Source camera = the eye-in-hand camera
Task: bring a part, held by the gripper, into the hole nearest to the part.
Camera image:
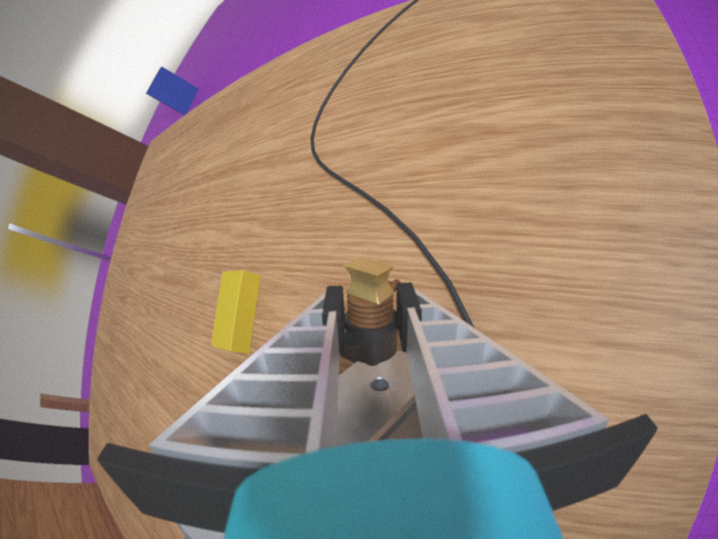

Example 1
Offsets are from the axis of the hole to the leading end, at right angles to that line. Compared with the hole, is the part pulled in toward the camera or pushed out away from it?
Pushed out
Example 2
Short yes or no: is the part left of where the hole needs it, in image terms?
Yes
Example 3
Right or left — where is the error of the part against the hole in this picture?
Left
